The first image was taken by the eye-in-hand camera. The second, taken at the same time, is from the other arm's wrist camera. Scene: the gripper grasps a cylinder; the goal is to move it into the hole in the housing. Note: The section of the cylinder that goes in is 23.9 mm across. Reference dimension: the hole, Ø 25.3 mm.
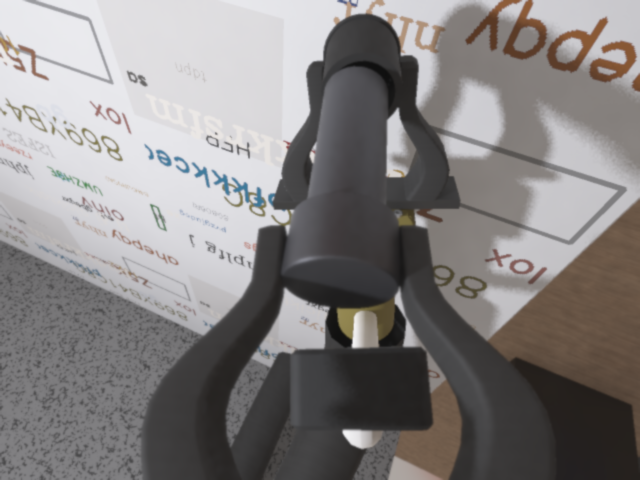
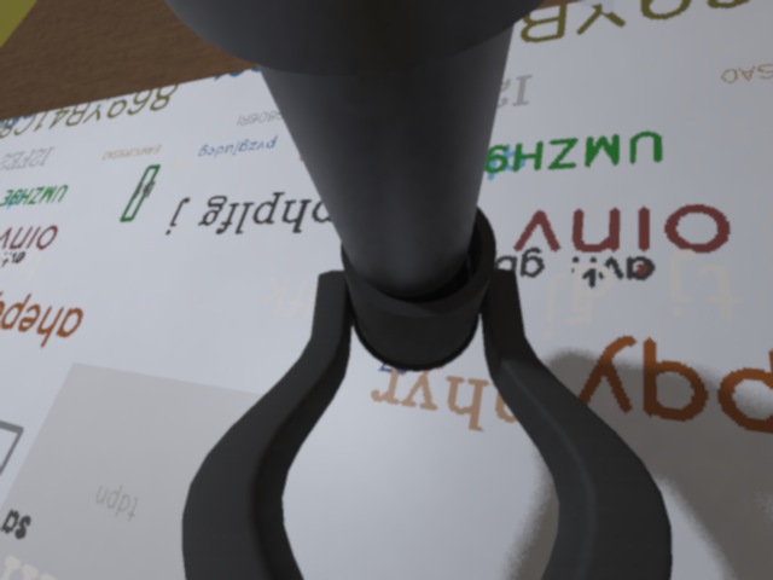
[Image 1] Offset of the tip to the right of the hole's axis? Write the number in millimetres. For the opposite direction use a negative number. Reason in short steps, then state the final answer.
Tip at [355, 95], hole at [361, 94]
Gap along the axis ≈ 1.9 mm
Pushed straight in, it lands at [355, 93]
Its miss has a component of 5.7 px to the left
Scale that way ≈ 2.64 px/mm
Offset = 5.7 / 2.64 = 2.2 mm
So: -2.2

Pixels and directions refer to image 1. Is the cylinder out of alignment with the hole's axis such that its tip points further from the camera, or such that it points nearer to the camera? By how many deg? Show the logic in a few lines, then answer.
If it were straight, the cylinder would be seen about 29° from end-on
It's seen about 37° from end-on
Its rear end leans 37 - 29 = 8° further from the camera, so its tip points nearer to the camera
So: 8 degrees nearer

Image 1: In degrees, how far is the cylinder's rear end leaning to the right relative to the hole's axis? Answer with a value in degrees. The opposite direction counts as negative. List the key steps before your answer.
Tip at [355, 95]
50 mm back along its center line: [346, 200]
If it were straight, that would be at [354, 184]
The difference has a component of 8.0 px to the left
At about 3.35 px/mm, that's 8.0 / 3.35 = 2.4 mm
Its rear end leans asin(2.4 / 50) = 3° that way, so its tip points to the right
So: -3
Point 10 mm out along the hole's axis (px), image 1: [361, 108]
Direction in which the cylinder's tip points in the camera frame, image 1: [0.11, -0.84, 0.53]
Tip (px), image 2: [407, 237]
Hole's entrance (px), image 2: [417, 244]
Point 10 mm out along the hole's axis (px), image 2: [419, 215]
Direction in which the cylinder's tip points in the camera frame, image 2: [0.09, 0.29, 0.95]
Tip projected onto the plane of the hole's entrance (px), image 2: [407, 242]
